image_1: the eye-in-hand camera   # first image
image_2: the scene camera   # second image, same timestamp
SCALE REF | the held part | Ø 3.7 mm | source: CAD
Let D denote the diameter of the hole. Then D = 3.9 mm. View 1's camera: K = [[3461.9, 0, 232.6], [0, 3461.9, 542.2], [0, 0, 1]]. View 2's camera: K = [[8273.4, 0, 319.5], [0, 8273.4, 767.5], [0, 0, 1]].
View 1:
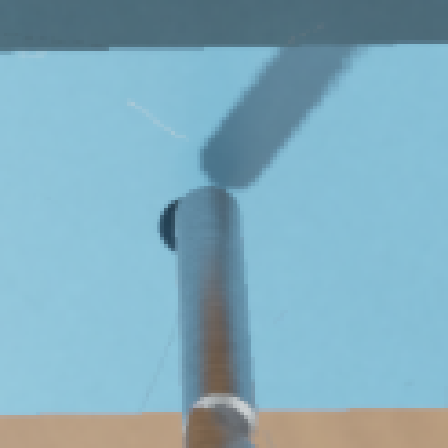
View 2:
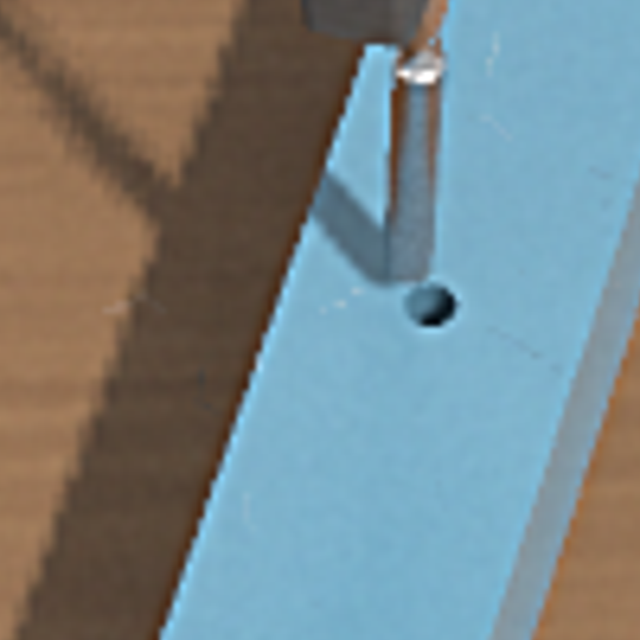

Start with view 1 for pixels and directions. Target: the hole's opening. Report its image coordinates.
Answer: [192, 226]

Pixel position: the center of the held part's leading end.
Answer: [208, 213]

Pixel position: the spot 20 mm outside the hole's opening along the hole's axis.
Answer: [187, 390]

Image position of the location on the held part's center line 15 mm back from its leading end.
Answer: [214, 335]

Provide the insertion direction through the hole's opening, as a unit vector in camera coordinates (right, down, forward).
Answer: [0.00, -0.50, 0.87]

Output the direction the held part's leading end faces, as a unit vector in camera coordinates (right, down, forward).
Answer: [-0.03, -0.50, 0.86]

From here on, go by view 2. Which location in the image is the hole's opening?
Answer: [430, 305]

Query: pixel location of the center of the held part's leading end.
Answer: [407, 267]

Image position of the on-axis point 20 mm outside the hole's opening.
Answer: [437, 149]

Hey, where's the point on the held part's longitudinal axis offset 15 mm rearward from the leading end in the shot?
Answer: [414, 145]

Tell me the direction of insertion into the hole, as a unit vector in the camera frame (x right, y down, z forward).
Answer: [-0.01, 0.51, 0.86]

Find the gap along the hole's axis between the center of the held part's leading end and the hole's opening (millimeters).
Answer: 3

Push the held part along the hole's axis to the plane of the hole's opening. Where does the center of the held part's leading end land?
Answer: [406, 288]

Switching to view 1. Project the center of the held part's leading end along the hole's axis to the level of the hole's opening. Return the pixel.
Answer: [208, 193]

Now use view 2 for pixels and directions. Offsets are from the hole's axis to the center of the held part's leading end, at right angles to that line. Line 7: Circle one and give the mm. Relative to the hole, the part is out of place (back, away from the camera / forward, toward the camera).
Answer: Back, away from the camera, 1 mm

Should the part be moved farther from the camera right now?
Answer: No

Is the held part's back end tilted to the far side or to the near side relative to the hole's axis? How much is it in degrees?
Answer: 2° to the far side

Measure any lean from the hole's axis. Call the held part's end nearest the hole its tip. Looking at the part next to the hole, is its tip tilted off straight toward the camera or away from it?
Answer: Its tip is tilted off toward the camera.

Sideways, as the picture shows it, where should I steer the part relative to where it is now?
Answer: Further right

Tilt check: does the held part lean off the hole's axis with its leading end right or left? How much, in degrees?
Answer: 1° left
